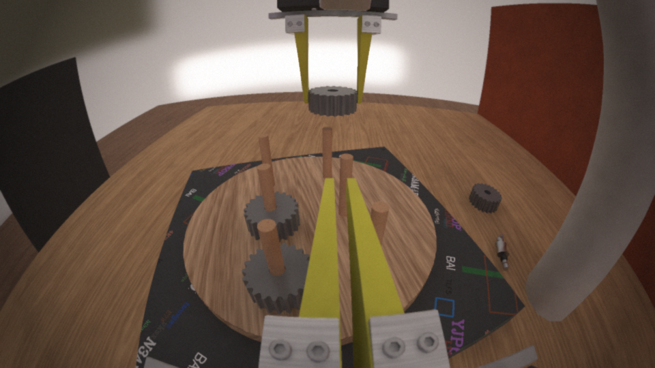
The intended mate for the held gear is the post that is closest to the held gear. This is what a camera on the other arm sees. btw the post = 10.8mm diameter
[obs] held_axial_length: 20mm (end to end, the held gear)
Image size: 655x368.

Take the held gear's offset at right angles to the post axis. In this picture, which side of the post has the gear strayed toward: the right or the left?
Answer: It has strayed toward the right.
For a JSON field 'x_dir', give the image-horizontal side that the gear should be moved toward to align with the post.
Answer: left
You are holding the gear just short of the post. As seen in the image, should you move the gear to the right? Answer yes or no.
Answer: No
